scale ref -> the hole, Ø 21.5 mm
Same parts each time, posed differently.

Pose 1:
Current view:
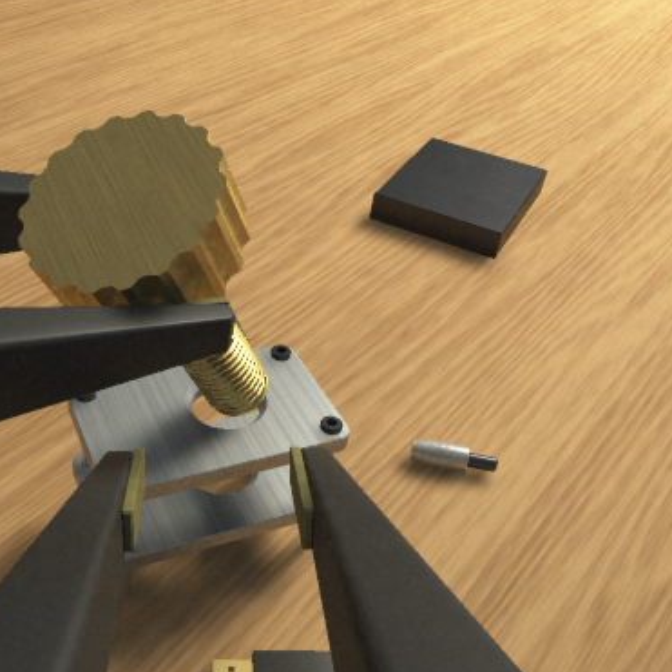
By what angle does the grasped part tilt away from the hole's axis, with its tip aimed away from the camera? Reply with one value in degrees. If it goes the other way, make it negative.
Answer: 23.9

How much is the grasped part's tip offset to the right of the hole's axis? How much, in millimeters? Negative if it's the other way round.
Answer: 3.3

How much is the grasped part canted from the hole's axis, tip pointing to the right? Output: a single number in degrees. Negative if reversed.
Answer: 18.1
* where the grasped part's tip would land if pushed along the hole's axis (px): (236,399)
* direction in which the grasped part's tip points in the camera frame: [0.29, 0.45, 0.85]

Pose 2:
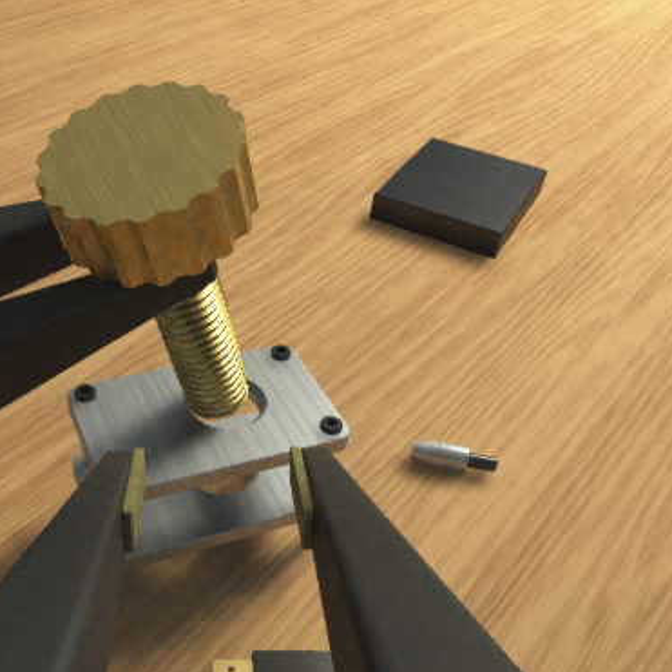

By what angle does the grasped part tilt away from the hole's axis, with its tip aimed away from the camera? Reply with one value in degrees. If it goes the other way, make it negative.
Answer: 13.8

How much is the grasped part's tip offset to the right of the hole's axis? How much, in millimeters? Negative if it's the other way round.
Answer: -2.6

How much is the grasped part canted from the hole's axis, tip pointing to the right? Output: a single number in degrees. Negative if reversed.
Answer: 12.9
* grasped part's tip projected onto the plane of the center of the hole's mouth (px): (217,401)
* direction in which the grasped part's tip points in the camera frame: [0.19, 0.59, 0.78]
